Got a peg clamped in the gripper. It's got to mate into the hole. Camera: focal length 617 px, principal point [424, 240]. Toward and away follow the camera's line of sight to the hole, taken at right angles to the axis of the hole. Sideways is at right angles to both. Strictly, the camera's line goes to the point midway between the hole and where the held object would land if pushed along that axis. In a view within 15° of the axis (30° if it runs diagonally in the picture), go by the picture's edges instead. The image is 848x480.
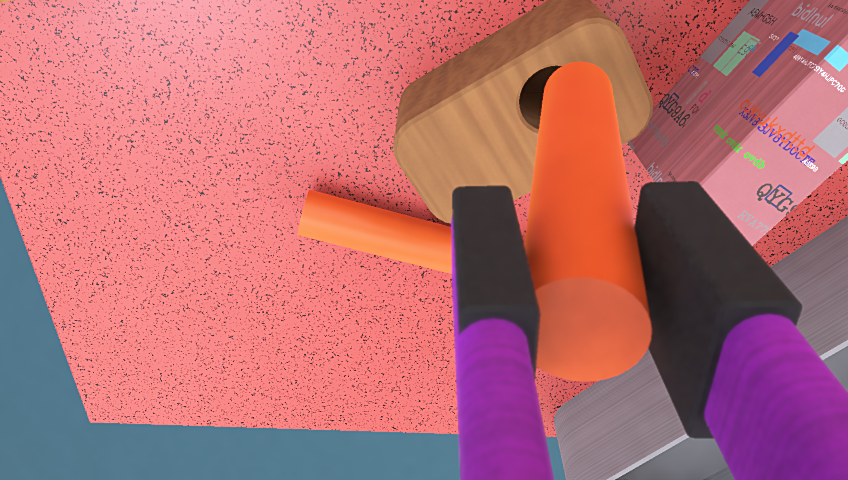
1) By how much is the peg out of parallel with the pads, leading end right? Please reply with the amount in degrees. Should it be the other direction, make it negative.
11
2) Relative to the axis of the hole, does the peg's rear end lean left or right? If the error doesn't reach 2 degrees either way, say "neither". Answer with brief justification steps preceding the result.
Leading end at [577, 95]
50 mm back along its center line: [578, 175]
If it were straight, that would be at [627, 176]
The difference has a component of 41.8 px left
At about 5.24 px/mm, that's 41.8 / 5.24 = 8.0 mm
Its rear end leans asin(8.0 / 50) = 9° that way, so its leading end points right
=> left
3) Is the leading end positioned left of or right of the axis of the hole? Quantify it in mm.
6.3 mm right
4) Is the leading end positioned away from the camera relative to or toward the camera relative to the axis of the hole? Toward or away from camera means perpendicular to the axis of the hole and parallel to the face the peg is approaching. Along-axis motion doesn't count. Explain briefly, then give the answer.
Leading end at [577, 95], hole at [553, 100]
Gap along the axis ≈ 13.1 mm
Pushed straight in, it lands at [568, 80]
Its miss has a component of 10.0 px toward the camera
Scale that way ≈ 3.25 px/mm
Offset = 10.0 / 3.25 = 3.1 mm
=> toward
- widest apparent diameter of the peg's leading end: 70 px
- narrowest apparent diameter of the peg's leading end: 64 px
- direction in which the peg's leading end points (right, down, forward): [0.20, -0.52, 0.83]
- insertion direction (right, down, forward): [0.01, -0.52, 0.85]
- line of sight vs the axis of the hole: 22 degrees
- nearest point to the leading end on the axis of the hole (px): [561, 116]
